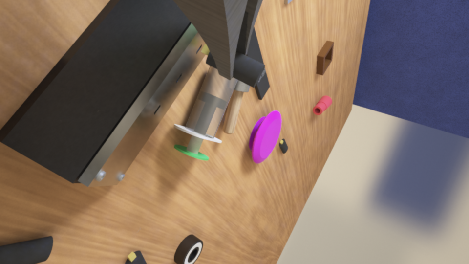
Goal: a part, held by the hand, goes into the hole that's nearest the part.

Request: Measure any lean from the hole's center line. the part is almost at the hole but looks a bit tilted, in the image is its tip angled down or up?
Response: its tip is angled down.

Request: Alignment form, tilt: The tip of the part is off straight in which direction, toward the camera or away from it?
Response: The tip is off straight by 12° away from the camera.

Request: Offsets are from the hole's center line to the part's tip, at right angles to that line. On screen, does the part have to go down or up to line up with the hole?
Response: Down

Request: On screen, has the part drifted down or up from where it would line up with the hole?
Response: Up

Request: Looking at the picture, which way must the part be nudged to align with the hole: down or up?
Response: Down
